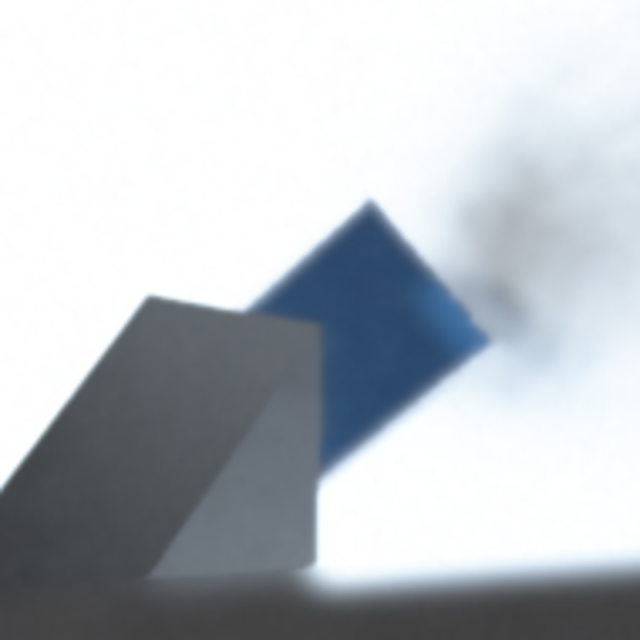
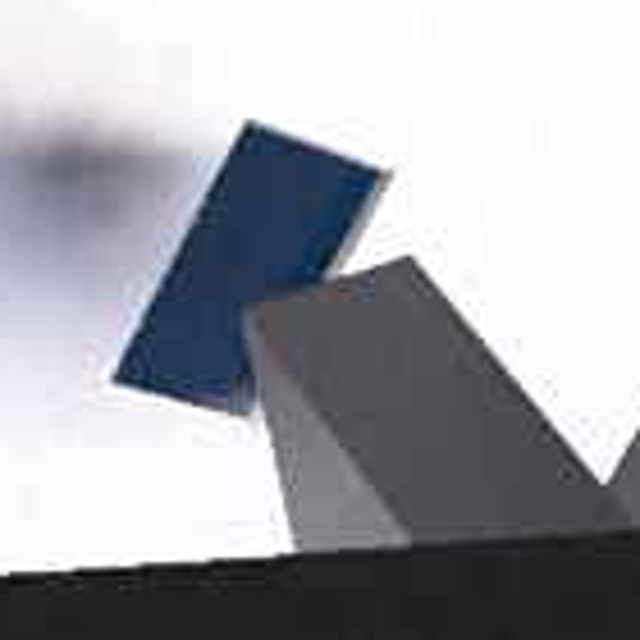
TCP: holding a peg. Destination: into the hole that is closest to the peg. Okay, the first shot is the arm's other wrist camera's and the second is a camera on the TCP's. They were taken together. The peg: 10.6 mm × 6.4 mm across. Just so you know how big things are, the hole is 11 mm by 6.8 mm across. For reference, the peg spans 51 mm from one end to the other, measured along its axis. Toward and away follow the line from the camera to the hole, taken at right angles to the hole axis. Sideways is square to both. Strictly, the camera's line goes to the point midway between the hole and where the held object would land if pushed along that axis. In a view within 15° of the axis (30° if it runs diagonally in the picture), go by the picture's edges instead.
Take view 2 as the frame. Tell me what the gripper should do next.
Tilt the peg's tail end 4° to the right and 8° further from the camera, pivoting on its tip. Turn it 41° clockwise, as seen from its tail end. Shift the peg 0.6 mm to the right. Then slide it straight in.
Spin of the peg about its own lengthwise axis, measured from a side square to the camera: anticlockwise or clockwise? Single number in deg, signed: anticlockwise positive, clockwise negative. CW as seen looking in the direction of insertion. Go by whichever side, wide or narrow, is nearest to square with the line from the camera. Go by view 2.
-22
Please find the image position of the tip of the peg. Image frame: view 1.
(239, 431)
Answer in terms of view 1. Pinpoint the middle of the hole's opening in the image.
(331, 354)
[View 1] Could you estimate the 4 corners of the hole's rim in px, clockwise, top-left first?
(185, 360), (365, 200), (486, 348), (299, 498)
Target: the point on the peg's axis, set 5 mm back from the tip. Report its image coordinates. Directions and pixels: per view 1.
(183, 511)
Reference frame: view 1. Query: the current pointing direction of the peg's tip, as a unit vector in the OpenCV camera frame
[0.45, -0.66, 0.60]
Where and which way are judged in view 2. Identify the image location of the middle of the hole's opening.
(251, 281)
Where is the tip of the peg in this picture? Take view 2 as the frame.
(347, 402)
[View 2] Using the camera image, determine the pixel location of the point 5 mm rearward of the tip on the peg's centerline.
(400, 473)
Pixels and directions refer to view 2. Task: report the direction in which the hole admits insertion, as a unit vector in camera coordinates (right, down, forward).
[-0.57, -0.62, 0.55]
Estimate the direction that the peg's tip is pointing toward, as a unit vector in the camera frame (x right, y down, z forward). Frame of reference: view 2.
[-0.45, -0.61, 0.66]
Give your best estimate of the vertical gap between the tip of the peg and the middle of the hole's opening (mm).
7.4 mm
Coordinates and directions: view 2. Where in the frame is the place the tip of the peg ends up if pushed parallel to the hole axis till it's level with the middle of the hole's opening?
(245, 297)
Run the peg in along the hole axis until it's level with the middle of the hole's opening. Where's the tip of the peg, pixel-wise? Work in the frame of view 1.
(340, 343)
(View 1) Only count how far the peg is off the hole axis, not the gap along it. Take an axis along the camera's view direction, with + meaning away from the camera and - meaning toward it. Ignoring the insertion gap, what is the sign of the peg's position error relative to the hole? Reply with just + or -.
-
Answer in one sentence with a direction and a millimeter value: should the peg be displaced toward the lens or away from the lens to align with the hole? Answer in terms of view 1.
It should be displaced 0.7 mm away from the lens.
